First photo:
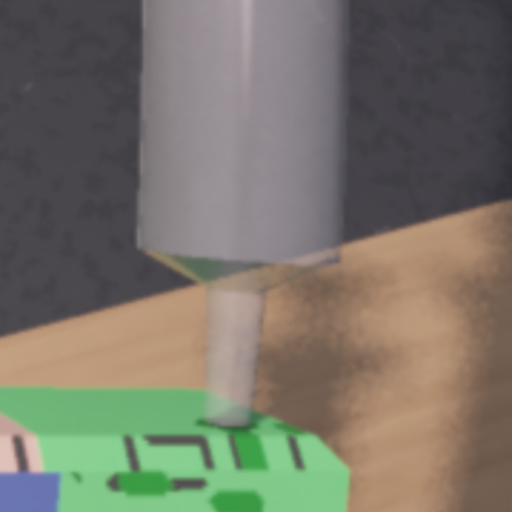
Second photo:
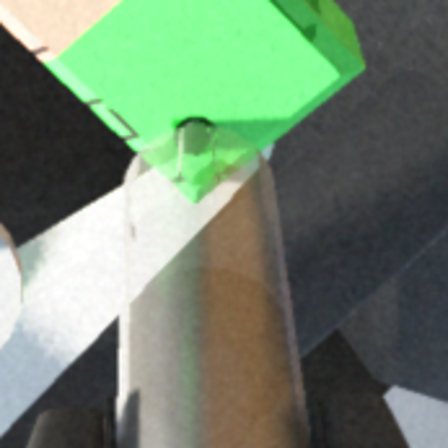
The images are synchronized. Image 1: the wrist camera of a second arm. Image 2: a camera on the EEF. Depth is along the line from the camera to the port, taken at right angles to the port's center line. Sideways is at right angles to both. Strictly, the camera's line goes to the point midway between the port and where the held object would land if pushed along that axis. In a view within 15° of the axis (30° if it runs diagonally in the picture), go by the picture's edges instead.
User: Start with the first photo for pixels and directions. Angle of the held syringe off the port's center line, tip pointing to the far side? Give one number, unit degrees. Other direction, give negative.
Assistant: 0
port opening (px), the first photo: (227, 423)
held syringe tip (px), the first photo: (227, 422)
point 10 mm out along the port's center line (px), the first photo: (236, 305)
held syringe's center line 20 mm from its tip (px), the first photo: (242, 183)
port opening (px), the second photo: (196, 135)
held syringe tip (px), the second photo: (196, 136)
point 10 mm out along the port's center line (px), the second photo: (198, 174)
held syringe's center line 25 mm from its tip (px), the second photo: (202, 242)
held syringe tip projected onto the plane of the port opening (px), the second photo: (195, 135)
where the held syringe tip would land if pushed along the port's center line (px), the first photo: (227, 423)
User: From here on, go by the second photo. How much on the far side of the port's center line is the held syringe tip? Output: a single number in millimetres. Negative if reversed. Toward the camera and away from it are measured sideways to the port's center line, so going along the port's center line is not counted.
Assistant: 0.0
